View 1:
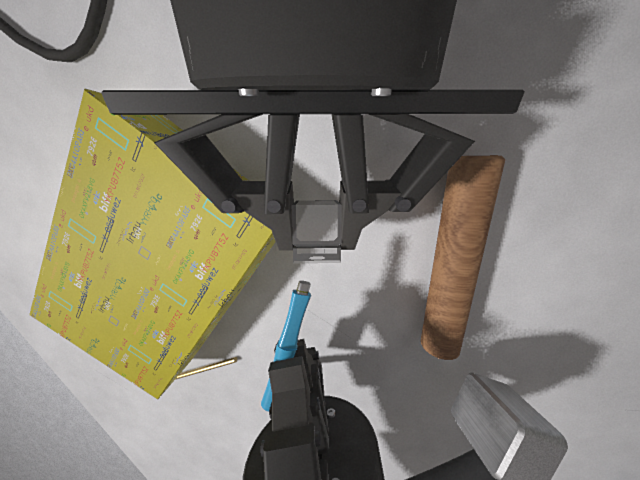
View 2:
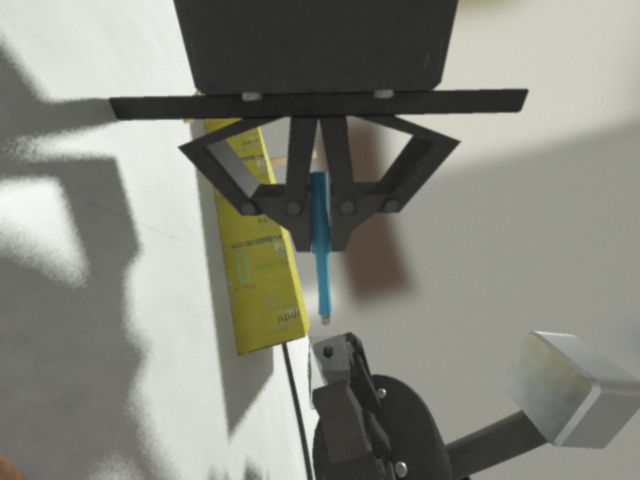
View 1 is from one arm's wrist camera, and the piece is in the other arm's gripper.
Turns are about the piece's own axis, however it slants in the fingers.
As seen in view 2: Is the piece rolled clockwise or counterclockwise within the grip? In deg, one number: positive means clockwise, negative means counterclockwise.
13
